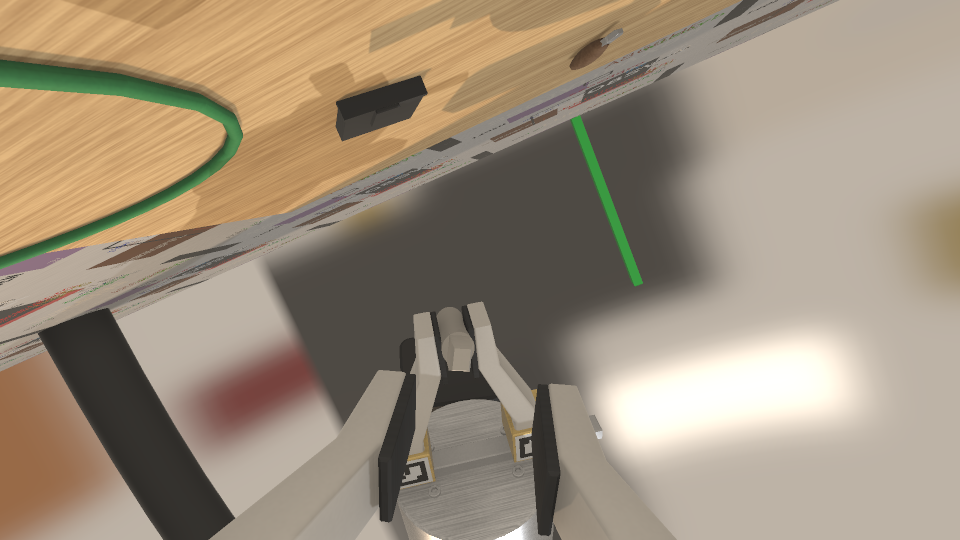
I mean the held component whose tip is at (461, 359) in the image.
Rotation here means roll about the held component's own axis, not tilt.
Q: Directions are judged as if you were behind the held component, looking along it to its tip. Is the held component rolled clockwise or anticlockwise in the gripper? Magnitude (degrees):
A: anticlockwise, 15°
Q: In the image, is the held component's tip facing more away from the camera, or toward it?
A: toward
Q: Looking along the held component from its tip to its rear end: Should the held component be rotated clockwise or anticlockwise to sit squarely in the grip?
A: anticlockwise
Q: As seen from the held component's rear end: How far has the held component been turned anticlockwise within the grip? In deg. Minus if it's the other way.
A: +15
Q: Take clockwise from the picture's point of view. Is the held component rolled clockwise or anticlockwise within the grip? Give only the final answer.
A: clockwise
